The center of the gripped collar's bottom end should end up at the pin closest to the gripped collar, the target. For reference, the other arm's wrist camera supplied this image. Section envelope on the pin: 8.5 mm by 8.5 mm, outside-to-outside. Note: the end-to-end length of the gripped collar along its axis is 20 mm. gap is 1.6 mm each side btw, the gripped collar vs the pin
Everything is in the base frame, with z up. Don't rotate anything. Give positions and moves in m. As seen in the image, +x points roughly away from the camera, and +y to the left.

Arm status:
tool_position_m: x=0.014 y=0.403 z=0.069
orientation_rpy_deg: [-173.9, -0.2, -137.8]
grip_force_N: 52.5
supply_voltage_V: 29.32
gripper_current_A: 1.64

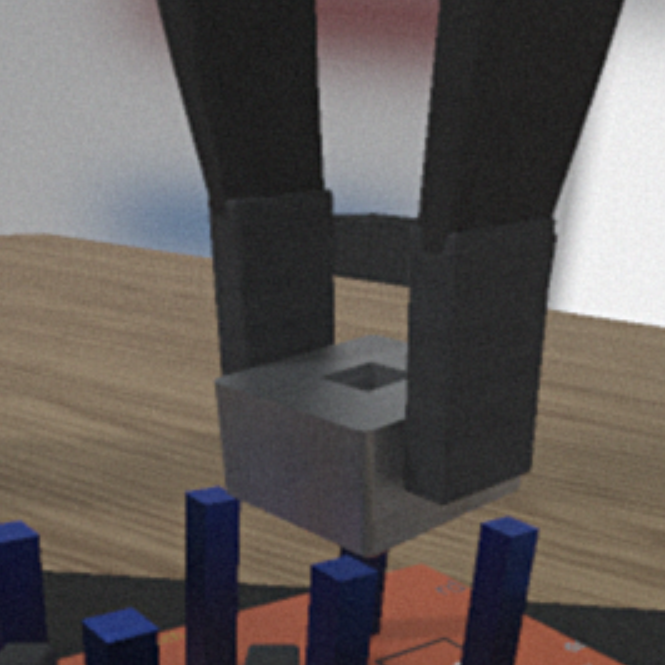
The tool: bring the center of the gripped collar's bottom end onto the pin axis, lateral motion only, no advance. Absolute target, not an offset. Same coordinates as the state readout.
x=0.011 y=0.407 z=0.069
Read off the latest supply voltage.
29.32 V
